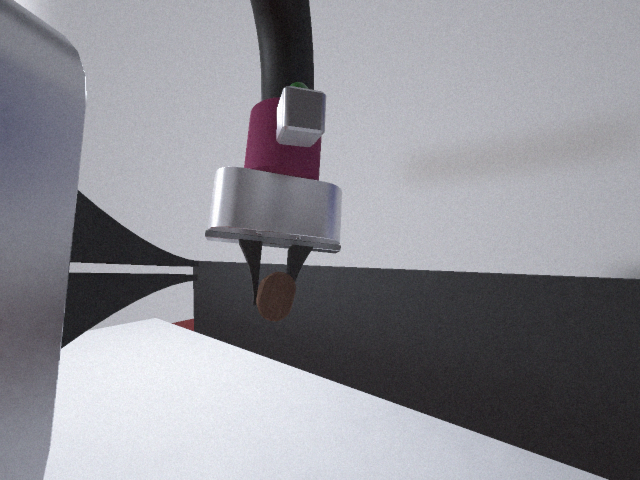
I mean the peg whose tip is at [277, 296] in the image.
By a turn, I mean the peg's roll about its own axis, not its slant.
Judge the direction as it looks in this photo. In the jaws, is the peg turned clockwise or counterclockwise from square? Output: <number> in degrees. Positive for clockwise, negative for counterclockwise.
10
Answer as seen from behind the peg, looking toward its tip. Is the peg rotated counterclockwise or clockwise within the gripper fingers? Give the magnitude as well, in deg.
counterclockwise, 10°
